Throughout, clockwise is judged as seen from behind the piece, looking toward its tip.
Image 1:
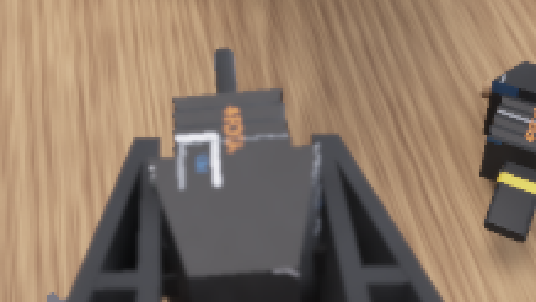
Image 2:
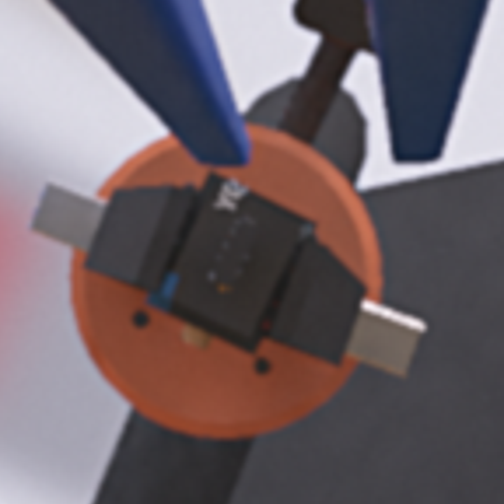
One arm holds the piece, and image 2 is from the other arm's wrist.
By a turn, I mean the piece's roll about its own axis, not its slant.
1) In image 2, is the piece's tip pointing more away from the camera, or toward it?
Toward
